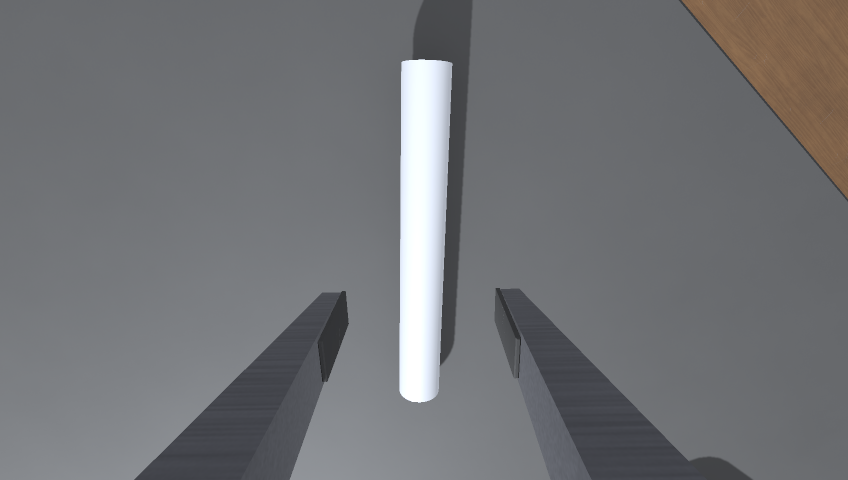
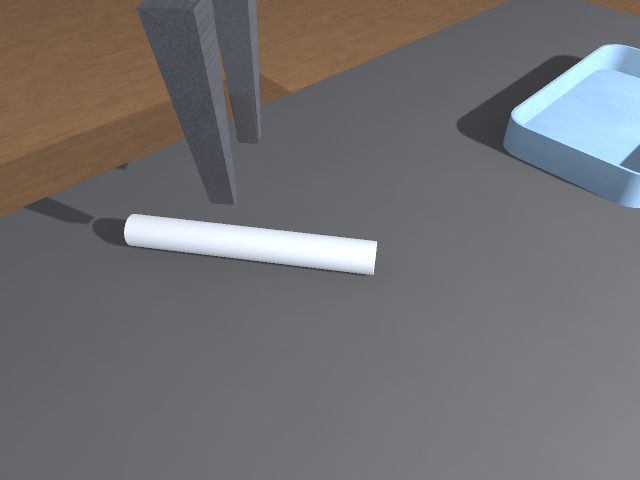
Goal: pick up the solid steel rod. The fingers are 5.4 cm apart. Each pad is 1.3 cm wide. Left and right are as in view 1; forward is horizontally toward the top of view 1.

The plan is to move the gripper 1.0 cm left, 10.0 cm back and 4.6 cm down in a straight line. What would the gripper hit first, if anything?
Nothing
